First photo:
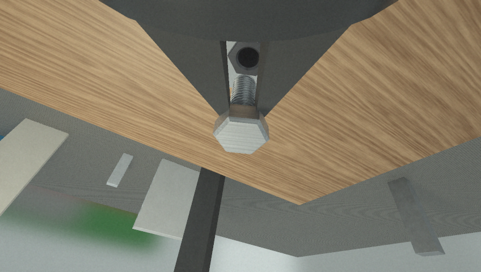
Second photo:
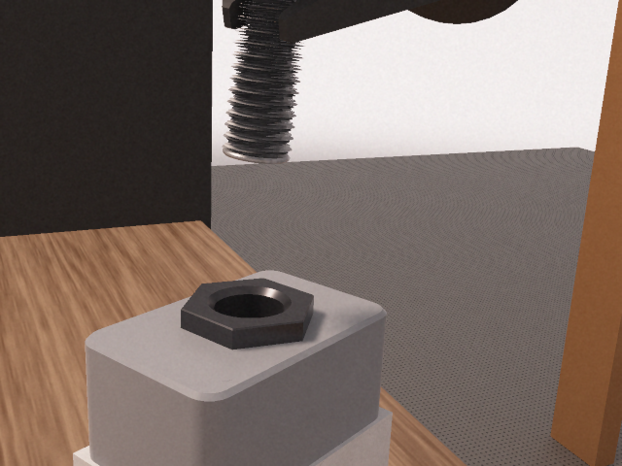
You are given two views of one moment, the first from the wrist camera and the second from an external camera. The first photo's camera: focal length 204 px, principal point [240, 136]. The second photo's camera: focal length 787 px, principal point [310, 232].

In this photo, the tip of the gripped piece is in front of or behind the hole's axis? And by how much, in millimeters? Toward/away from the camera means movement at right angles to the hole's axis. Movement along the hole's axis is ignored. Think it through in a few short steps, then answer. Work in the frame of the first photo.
The first photo: leading end at [244, 84], hole at [248, 59]
The second photo: leading end at [256, 156], hole at [249, 301]
Let g be the gap along the axis, d the offset away from the first photo's camera, and s the offset to the right in the first photo
s ≈ -0.1 mm
In the first photo it looks 20.2 mm out along the axis: 0.49 g + 0.87 d = 20.2
In the second photo it looks 40.9 mm out along the axis: 0.92 g - 0.28 d - 0.26 s = 40.9
Solving: g = 44.0 mm, d = -1.5 mm
So: 1.5 mm in front

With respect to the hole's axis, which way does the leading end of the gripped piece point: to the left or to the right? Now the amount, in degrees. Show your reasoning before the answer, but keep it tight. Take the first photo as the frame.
Leading end at [244, 84]
50 mm back along its center line: [241, 124]
If it were straight, that would be at [237, 128]
The difference has a component of 3.7 px to the right
At about 1.48 px/mm, that's 3.7 / 1.48 = 2.5 mm
Its tail end leans asin(2.5 / 50) = 3° that way, so its leading end points to the left
So: 3° left

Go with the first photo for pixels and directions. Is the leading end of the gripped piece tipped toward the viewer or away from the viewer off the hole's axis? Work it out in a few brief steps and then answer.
If it were straight, the gripped piece would be seen about 36° from end-on
It's seen about 31° from end-on
Its tail end leans 36 - 31 = 5° toward the viewer, so its leading end points away from the viewer
So: Away
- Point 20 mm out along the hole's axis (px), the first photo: [246, 70]
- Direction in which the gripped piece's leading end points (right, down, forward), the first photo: [0.05, -0.71, 0.70]
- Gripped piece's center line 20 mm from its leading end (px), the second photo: [264, 86]
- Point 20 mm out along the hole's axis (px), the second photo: [251, 237]
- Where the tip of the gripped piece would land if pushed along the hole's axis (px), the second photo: [252, 299]
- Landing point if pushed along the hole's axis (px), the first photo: [248, 57]

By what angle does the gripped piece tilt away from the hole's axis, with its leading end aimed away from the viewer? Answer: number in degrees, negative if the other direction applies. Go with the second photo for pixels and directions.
-1
